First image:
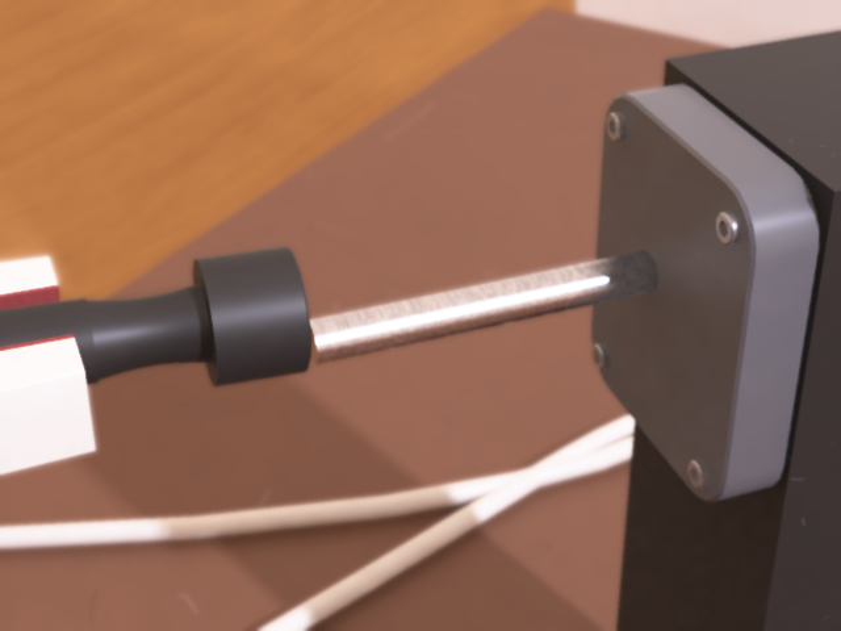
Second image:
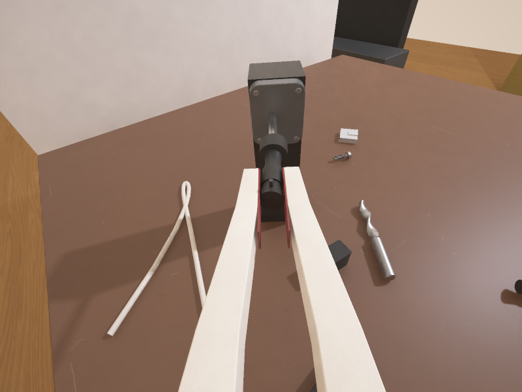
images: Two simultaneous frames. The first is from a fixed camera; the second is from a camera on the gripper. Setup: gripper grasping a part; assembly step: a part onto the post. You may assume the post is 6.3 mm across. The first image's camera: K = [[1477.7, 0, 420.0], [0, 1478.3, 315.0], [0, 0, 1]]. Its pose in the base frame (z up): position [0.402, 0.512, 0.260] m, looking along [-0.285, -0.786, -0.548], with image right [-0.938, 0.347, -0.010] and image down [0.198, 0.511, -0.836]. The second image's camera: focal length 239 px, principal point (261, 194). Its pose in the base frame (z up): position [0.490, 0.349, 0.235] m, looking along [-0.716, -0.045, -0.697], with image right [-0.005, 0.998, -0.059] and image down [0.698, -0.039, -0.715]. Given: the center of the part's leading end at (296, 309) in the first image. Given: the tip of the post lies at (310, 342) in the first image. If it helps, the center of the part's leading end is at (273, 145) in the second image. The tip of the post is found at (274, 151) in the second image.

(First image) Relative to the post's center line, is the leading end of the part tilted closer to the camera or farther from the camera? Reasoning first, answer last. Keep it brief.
Leading end at (296, 309)
20 mm back along its center line: (146, 332)
If it were straight, that would be at (148, 339)
The difference has a component of 0.5 px farther from the camera
At about 0.85 px/mm, that's 0.5 / 0.85 = 0.6 mm
Its tail end leans asin(0.6 / 20) = 2° that way, so its leading end points closer to the camera
Final answer: Closer
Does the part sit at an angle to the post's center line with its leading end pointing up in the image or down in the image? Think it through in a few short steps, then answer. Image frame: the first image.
Leading end at (296, 309)
20 mm back along its center line: (146, 332)
If it were straight, that would be at (148, 339)
The difference has a component of 8.0 px up in the image
At about 7.7 px/mm, that's 8.0 / 7.7 = 1.0 mm
Its tail end leans asin(1.0 / 20) = 3° that way, so its leading end points down in the image
Final answer: Down
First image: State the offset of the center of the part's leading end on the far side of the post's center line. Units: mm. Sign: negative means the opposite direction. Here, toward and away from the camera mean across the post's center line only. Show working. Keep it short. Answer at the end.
The first image: leading end at (296, 309), post at (310, 342)
The second image: leading end at (273, 145), post at (274, 151)
Let g be the gap along the axis, d the offset away from the first image's camera, and s the offset downward in the first image
s ≈ -4.8 mm
In the first image it looks 0.9 mm out along the axis: 0.98 g + 0.21 d = 0.9
In the second image it looks 0.0 mm across the axis (right is positive): -0.84 d + 0.54 s = 0.0
Solving: g = 1.6 mm, d = -3.1 mm
Final answer: -3.1
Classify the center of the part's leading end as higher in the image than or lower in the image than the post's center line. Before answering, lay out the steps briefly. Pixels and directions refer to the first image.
Leading end at (296, 309), post at (310, 342)
Gap along the axis ≈ 1.6 mm
Pushed straight on, it lands at (308, 306)
Its miss has a component of 35.7 px up in the image
Scale that way ≈ 7.41 px/mm
Offset = 35.7 / 7.41 = 4.8 mm
Final answer: Higher
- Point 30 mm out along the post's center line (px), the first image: (89, 389)
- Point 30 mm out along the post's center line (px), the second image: (275, 182)
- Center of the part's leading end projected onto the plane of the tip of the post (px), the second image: (273, 143)
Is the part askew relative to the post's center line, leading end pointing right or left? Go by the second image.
Right
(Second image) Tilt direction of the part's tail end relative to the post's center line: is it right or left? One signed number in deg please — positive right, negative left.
-3
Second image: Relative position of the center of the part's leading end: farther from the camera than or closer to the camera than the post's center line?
Closer
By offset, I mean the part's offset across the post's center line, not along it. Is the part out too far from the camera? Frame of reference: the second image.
No
